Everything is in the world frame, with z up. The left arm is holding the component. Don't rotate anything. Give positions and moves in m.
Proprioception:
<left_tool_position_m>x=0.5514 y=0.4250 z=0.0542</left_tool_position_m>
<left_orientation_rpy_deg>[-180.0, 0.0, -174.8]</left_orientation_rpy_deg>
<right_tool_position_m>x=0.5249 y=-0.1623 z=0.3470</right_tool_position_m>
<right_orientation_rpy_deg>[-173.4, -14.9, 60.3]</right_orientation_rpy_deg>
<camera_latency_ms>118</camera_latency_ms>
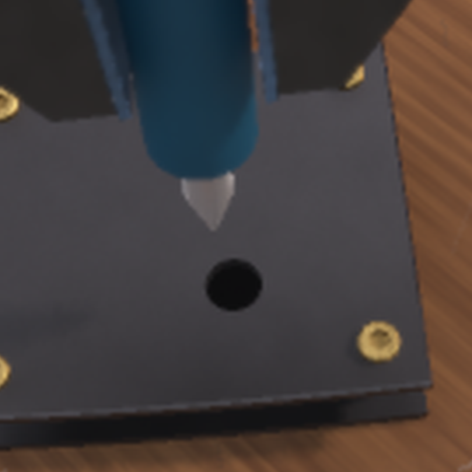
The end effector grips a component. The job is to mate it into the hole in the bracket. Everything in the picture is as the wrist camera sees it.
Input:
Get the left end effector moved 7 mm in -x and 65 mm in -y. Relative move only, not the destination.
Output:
x=-0.0070 y=-0.0650 z=0.0000
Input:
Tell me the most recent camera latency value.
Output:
118 ms
